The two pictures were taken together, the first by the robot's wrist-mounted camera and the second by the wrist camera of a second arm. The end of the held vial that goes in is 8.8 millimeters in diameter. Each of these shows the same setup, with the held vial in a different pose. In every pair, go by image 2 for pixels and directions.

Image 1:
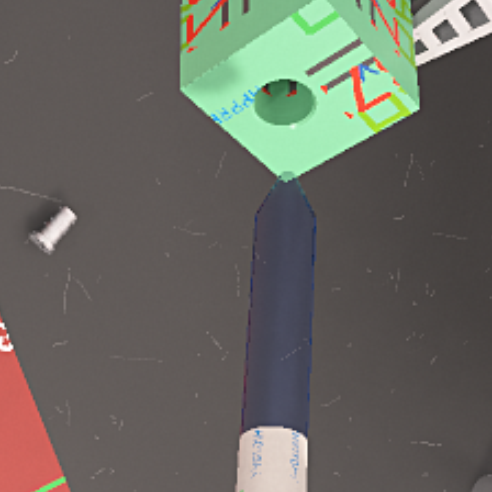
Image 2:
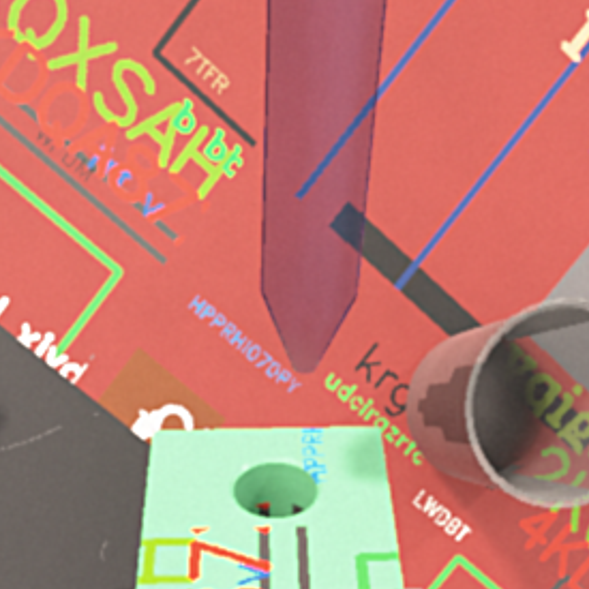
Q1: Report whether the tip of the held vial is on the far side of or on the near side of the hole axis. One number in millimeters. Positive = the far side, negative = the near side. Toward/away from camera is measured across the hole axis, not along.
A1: -2

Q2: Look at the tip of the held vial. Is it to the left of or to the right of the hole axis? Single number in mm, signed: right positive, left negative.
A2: +3

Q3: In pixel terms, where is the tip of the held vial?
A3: (304, 367)

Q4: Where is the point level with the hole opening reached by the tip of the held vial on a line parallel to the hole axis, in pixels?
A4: (301, 501)

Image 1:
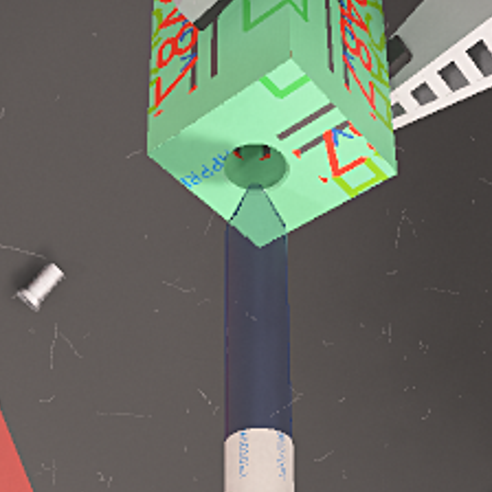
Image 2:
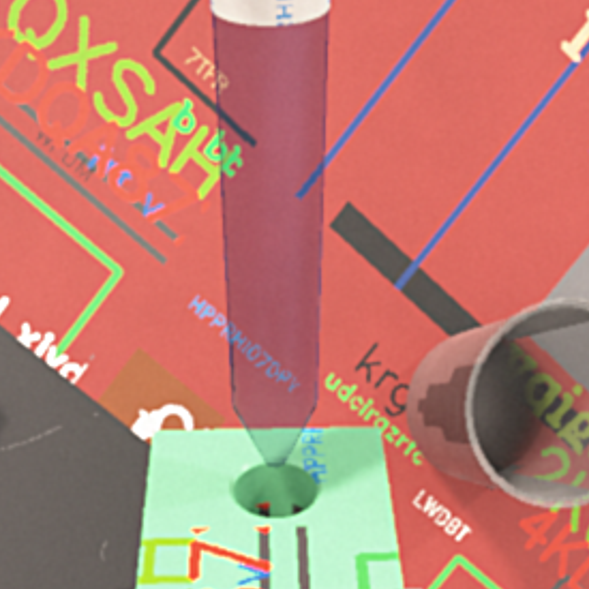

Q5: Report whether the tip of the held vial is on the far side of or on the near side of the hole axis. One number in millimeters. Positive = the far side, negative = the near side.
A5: 0

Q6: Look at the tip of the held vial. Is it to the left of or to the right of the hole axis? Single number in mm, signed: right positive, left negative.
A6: 0

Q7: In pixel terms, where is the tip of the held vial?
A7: (275, 461)

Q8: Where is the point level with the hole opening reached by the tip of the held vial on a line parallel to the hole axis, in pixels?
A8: (275, 486)

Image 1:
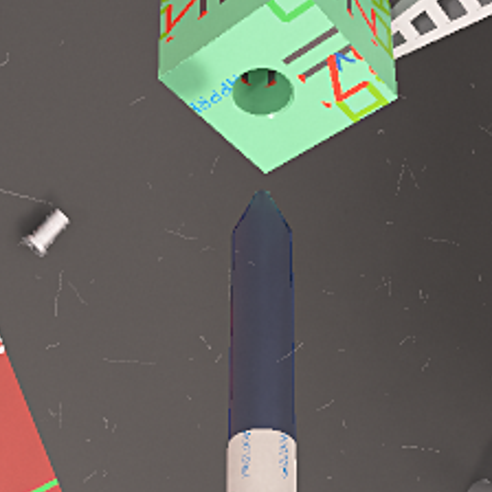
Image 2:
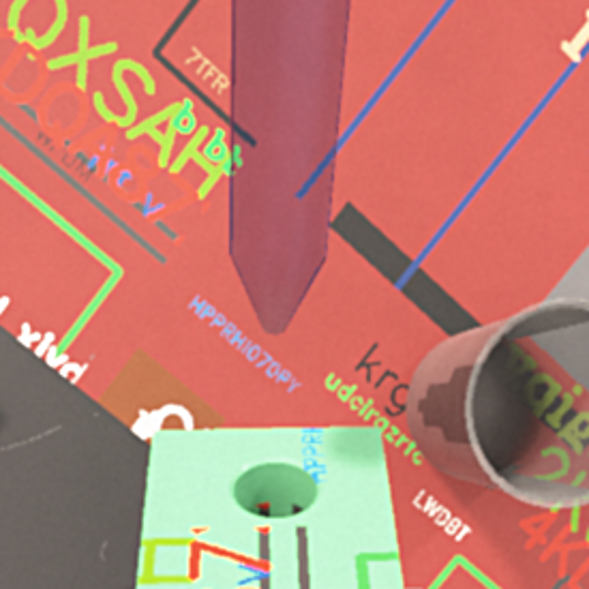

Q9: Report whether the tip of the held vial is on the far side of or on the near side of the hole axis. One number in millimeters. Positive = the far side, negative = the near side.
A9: 0

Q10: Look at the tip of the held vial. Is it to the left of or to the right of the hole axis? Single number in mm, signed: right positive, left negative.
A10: 0

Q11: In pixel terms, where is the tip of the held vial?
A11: (273, 328)

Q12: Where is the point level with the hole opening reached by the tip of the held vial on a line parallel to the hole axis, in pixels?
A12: (275, 485)
